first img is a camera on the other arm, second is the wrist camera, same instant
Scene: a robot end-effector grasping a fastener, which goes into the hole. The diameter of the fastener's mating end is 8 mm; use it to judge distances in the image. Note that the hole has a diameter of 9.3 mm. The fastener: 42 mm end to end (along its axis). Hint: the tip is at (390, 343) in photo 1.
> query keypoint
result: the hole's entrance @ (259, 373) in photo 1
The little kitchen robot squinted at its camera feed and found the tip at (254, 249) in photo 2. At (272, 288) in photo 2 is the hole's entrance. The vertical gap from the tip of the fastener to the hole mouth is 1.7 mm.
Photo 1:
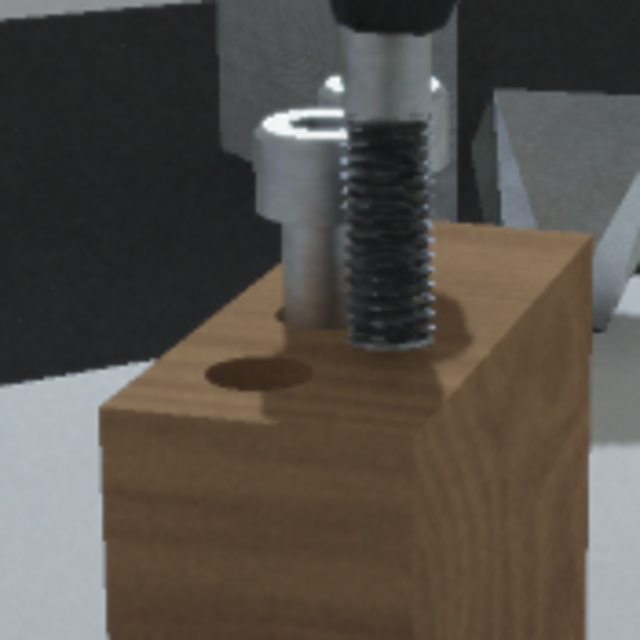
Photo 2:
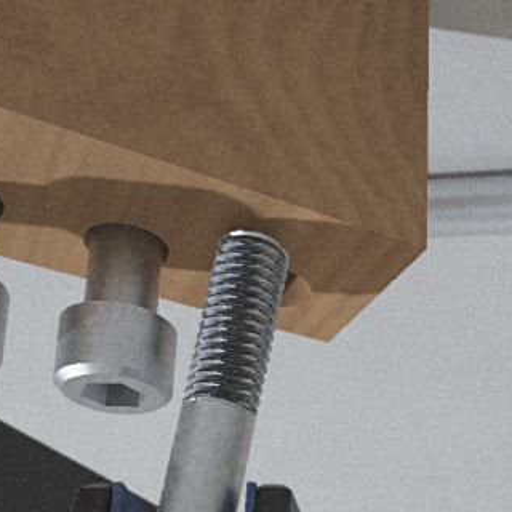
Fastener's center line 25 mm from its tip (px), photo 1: (386, 56)
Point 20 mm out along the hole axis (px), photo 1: (254, 146)
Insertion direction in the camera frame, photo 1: [-0.02, 0.96, 0.28]
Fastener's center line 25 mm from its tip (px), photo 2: (209, 458)
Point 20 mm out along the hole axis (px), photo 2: (265, 442)
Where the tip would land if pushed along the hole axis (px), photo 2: (255, 234)
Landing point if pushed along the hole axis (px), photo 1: (390, 362)
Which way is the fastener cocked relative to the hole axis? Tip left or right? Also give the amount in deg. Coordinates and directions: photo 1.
0°
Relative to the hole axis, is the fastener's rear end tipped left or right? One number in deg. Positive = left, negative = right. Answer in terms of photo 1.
0
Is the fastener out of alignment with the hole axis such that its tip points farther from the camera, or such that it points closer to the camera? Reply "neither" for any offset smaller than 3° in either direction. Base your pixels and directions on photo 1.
Closer
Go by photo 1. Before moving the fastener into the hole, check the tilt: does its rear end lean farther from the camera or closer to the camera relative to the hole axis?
Farther
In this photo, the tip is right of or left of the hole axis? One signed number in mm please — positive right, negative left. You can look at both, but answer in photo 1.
11
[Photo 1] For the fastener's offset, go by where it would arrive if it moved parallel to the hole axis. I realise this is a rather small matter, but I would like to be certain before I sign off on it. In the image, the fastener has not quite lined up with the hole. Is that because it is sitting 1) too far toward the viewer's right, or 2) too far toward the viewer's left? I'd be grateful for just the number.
1
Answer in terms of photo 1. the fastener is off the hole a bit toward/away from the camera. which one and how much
away, 2 mm
